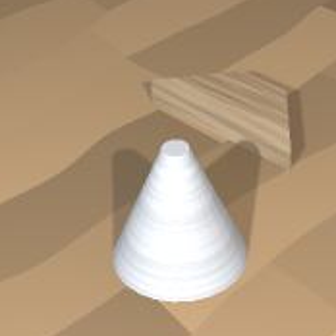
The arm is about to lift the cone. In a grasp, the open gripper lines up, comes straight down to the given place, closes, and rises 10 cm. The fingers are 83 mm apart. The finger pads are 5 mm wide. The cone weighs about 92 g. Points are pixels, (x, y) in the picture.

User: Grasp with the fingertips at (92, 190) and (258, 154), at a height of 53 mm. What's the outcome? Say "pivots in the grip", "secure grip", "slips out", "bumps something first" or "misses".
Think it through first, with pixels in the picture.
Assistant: Way in: clear.
The fingers overlap it by 14 mm from their tips.
Width at the pads: 23 mm
Once gripped, the pads press on it about 20° from head-on.
Weight: about 92 g
Center of mass: (178, 223), 0 mm horizontally from the middle of where it's gripped
The pads can hold that.
Answer: secure grip
